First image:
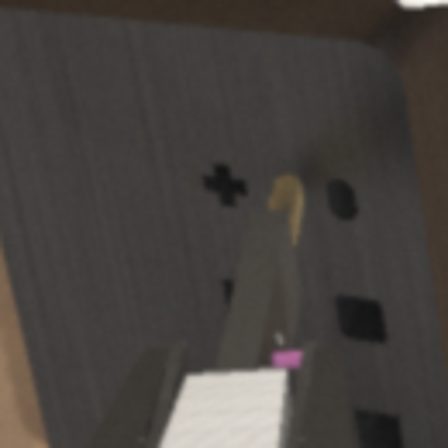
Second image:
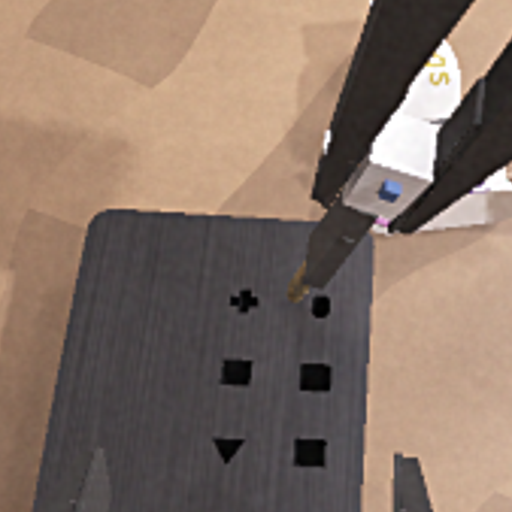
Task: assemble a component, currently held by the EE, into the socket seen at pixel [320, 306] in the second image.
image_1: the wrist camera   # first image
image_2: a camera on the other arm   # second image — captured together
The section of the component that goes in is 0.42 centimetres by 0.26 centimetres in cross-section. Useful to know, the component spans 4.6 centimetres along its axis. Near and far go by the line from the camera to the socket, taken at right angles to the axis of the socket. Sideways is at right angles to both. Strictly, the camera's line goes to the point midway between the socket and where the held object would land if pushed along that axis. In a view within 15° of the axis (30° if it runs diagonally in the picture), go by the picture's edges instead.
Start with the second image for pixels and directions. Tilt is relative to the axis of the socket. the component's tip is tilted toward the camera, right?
no

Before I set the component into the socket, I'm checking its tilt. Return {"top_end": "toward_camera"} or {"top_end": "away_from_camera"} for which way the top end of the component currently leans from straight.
{"top_end": "toward_camera"}

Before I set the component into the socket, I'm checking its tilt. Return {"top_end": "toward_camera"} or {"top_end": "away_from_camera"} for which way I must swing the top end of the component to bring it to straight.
{"top_end": "away_from_camera"}

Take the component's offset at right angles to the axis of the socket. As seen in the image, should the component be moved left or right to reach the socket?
Right

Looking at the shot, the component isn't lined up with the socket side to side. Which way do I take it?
Right

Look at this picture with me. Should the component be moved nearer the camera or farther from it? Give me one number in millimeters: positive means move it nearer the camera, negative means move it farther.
+1.7 mm

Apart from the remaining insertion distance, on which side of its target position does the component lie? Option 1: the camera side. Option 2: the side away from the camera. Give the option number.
2

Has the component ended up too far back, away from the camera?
Yes

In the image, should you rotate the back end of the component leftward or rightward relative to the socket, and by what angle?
Leftward, 21°
